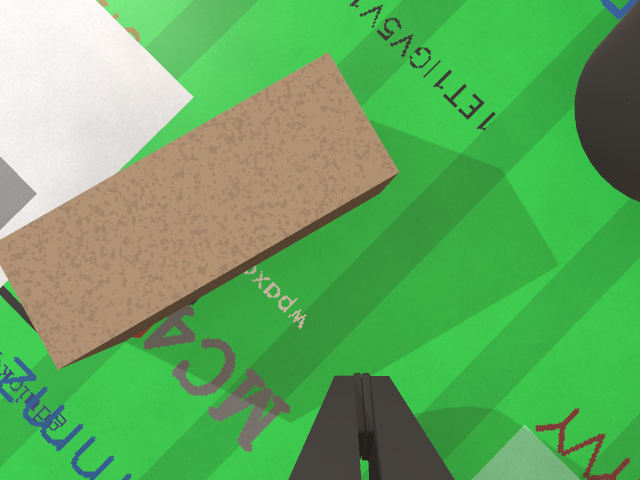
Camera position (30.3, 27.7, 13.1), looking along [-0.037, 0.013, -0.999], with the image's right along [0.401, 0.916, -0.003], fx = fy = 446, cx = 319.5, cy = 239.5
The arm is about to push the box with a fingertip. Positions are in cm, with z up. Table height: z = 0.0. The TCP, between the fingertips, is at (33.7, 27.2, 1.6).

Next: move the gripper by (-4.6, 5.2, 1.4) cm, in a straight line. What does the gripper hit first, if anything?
Nothing

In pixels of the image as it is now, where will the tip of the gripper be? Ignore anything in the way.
(493, 129)

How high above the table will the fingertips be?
3.0 cm
